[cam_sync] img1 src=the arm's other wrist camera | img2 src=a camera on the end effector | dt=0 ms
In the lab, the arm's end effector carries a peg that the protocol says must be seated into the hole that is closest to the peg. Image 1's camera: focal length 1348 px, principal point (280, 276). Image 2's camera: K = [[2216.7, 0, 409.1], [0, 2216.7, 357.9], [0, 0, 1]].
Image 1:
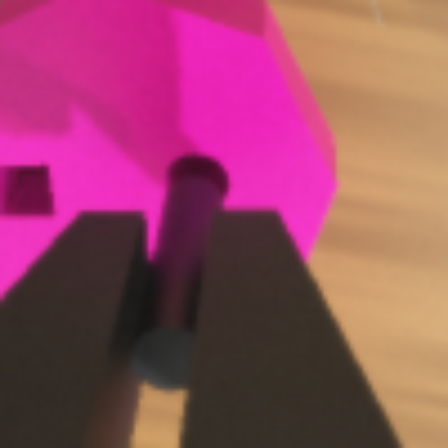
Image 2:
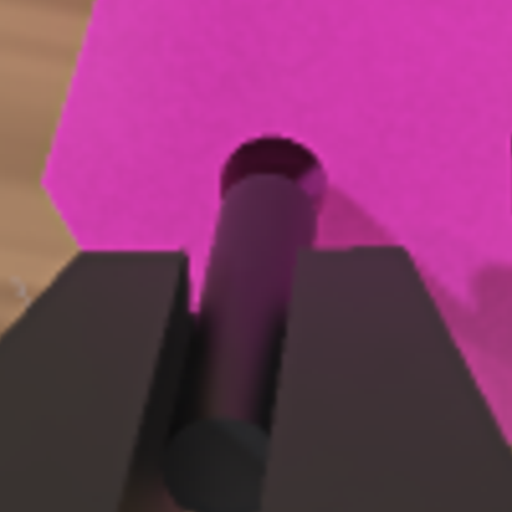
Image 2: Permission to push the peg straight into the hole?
Yes. It's lined up and straight, so guide it straight in.
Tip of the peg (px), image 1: (193, 204)
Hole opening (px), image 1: (196, 184)
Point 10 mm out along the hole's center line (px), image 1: (189, 225)
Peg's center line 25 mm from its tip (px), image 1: (173, 329)
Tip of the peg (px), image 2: (268, 220)
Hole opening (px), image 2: (273, 186)
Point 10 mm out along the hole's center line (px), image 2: (262, 254)
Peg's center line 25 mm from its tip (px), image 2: (232, 422)
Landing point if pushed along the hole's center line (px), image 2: (273, 187)
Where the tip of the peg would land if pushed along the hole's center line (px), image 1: (196, 184)
